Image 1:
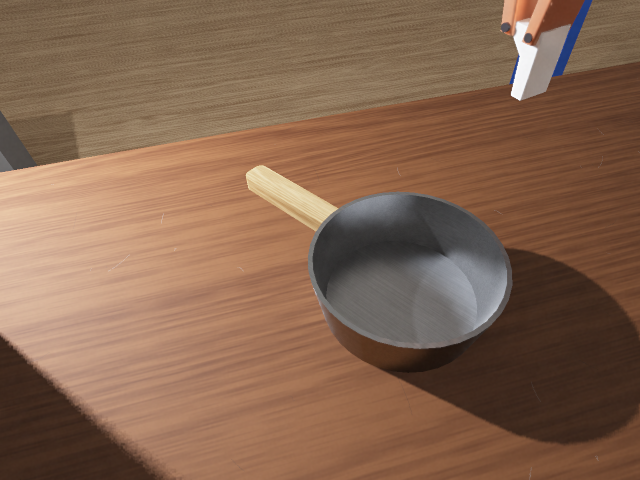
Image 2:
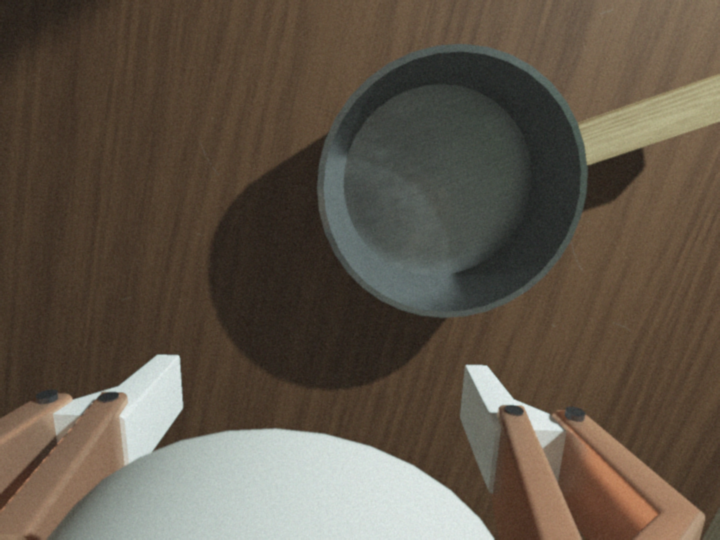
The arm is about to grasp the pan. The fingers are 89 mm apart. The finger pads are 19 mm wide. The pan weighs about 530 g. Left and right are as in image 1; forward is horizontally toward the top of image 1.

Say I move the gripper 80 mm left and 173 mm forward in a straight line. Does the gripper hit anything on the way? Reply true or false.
false
